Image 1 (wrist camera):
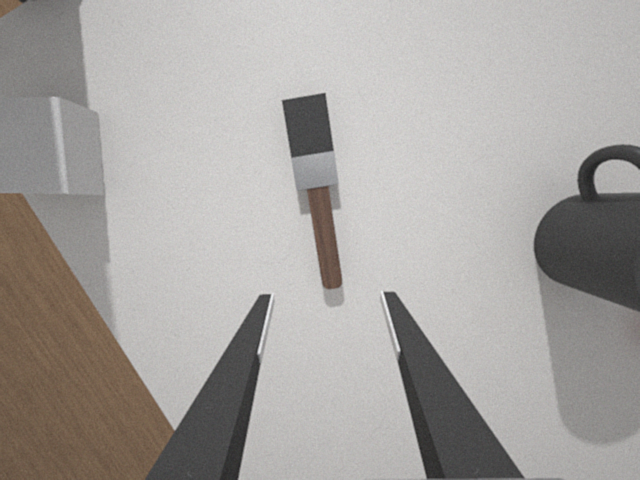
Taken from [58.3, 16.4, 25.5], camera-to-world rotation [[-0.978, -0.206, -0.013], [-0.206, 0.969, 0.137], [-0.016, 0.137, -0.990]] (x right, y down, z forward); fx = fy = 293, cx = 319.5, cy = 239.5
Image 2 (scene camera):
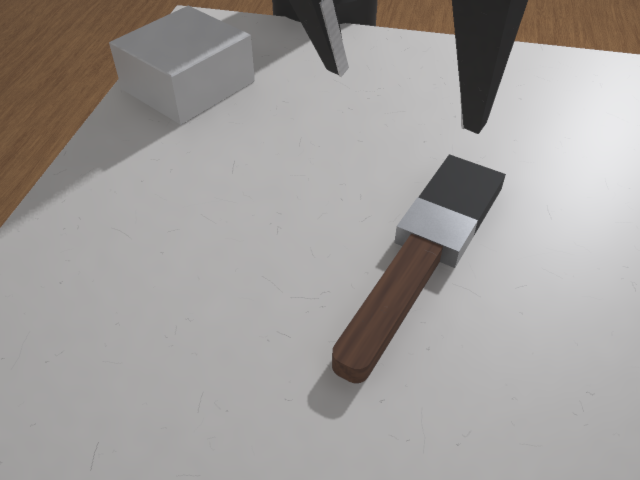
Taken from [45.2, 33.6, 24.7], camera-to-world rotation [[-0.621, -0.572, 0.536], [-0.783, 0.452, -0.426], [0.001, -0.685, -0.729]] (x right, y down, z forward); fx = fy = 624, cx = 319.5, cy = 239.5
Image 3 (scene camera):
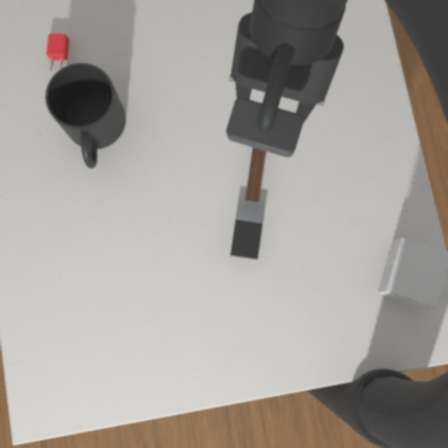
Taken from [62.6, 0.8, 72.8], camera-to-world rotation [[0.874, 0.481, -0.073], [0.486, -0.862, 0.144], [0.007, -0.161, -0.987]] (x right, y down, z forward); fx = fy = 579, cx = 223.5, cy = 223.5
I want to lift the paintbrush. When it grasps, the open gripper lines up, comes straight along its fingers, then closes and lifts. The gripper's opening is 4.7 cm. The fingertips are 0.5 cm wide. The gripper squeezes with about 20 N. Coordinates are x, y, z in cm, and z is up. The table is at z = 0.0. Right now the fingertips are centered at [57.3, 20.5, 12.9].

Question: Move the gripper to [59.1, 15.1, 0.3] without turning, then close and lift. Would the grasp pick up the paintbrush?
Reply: Yes
